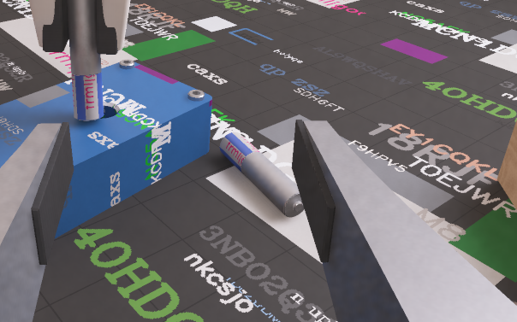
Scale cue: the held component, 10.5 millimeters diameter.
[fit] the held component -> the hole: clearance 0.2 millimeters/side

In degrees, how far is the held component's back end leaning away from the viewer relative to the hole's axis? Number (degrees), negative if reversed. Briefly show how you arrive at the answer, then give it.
If it were straight, the held component would be seen about 61° from end-on
It's seen about 74° from end-on
Its back end leans 74 - 61 = 13° away from the viewer, so its tip points toward the viewer
So: 13

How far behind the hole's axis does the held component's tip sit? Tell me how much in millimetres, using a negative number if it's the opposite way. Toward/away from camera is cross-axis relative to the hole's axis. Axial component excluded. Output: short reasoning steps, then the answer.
Tip at [89, 117], hole at [101, 109]
Gap along the axis ≈ 1.2 mm
Pushed straight in, it lands at [89, 120]
Its miss has a component of 9.7 px toward the viewer
Scale that way ≈ 1.32 px/mm
Offset = 9.7 / 1.32 = 7.3 mm
So: -7.3

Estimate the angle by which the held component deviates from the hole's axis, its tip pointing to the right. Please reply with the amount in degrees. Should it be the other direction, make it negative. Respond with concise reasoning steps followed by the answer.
Tip at [89, 117]
30 mm back along its center line: [84, 33]
If it were straight, that would be at [85, 38]
The difference has a component of 1.6 px to the left
At about 2.98 px/mm, that's 1.6 / 2.98 = 0.5 mm
Its back end leans asin(0.5 / 30) = 1° that way, so its tip points to the right
So: 1

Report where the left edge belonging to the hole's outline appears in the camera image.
[86, 110]

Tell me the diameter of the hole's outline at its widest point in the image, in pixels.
30

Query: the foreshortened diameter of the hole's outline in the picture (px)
14
